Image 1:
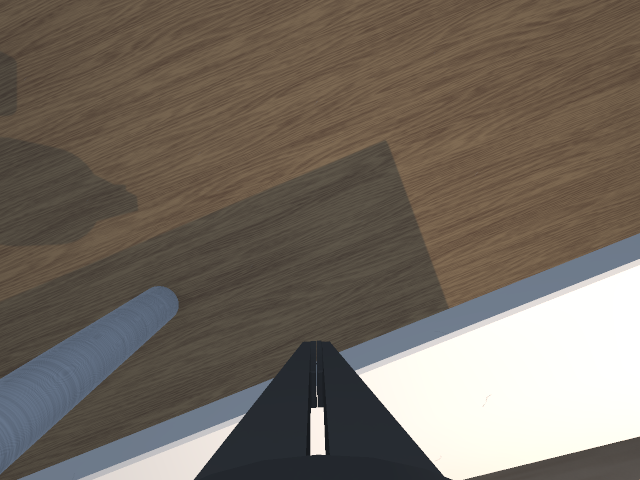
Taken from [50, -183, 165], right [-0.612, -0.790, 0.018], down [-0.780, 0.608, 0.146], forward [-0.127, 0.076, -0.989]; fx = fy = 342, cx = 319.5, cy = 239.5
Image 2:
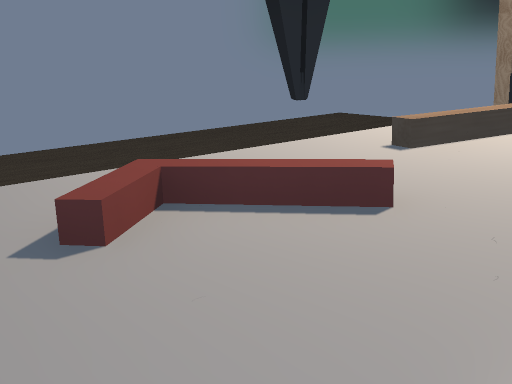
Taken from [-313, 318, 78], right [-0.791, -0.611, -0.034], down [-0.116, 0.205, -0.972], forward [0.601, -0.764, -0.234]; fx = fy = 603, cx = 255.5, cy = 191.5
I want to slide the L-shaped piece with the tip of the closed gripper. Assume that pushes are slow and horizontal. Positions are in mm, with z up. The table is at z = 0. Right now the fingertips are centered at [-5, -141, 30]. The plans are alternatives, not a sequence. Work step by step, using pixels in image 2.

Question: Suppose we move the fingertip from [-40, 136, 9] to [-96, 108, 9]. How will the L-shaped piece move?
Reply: Center of mass: [212, 187]
Path: [63, 187] to [176, 188]
The line of the push goes through the center of mass.
That leaves almost no lever to turn it.
Answer: It slides along with almost no turn.

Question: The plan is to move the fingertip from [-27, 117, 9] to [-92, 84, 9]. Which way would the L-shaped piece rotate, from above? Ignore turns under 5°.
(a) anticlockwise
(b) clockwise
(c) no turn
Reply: Center of mass: [212, 187]
Path: [78, 179] to [201, 180]
Looking along the push, its line passes 22 mm left of the center of mass.
Pushing on the left turns it clockwise.
Answer: b

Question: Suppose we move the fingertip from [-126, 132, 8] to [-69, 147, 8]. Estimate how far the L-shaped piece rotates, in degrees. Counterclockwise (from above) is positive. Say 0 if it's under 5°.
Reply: Center of mass: [212, 187]
Path: [184, 209] to [79, 200]
Looking along the push, its line passes 36 mm left of the center of mass.
Pushing on the left turns it clockwise.
Answer: -21

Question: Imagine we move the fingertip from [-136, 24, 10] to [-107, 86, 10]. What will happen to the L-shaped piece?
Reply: Center of mass: [212, 187]
Path: [328, 166] to [220, 181]
Looking along the push, its line passes 11 mm right of the center of mass.
The fingertip meets that side 52° from head-on, so it slides along it, and the force ends up near the center of mass.
Answer: It slides along with almost no turn.

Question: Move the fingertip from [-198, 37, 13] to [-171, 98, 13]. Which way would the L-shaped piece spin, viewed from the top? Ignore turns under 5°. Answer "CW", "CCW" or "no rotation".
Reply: Center of mass: [212, 187]
Path: [423, 175] to [310, 195]
Looking along the push, its line passes 52 mm left of the center of mass.
Pushing on the left turns it clockwise.
Answer: CW

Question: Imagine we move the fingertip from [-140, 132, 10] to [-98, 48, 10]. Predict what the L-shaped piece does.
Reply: Center of mass: [212, 187]
Path: [207, 209] to [251, 166]
Looking along the push, its line passes 9 mm right of the center of mass.
Pushing on the right turns it counterclockwise.
Answer: It slides, and turns counterclockwise by about 25° (seen from above).

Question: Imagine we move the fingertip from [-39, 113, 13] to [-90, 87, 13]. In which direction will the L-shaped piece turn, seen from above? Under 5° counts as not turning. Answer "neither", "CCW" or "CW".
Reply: Center of mass: [212, 187]
Path: [96, 172] to [194, 172]
Looking along the push, its line passes 21 mm left of the center of mass.
Pushing on the left turns it clockwise.
Answer: CW
